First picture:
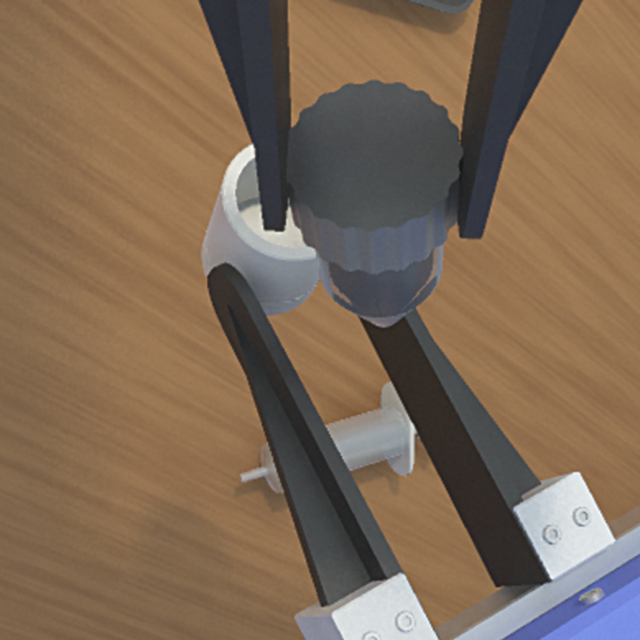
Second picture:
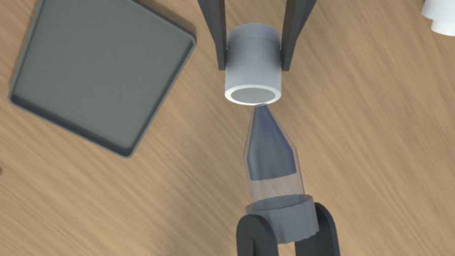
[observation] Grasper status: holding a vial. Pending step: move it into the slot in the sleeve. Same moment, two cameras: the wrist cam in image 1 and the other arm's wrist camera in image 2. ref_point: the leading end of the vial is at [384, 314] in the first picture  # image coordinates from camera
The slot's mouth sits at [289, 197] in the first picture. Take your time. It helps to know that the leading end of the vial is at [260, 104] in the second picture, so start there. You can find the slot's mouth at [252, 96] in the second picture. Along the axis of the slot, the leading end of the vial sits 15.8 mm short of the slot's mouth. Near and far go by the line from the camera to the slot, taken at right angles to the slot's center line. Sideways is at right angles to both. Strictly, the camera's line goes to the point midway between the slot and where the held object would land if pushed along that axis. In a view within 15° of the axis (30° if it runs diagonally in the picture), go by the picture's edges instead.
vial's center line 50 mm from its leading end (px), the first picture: [372, 154]
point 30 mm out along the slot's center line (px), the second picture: [252, 157]
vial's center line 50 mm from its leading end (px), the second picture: [284, 232]
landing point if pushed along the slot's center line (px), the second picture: [260, 66]
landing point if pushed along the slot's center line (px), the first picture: [362, 342]
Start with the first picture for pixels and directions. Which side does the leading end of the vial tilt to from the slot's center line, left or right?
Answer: right
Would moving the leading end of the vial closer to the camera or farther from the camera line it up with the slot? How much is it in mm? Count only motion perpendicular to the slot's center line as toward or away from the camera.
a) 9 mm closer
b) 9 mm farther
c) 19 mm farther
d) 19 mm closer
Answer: c
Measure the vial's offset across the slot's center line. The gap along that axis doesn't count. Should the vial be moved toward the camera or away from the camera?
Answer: away from the camera
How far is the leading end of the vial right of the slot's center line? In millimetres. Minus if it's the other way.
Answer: +27
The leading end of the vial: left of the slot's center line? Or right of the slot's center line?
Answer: right
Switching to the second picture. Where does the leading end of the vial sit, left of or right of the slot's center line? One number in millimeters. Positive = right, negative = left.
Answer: +3
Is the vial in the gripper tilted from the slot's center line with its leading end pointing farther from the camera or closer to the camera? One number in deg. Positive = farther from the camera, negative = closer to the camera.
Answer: -15
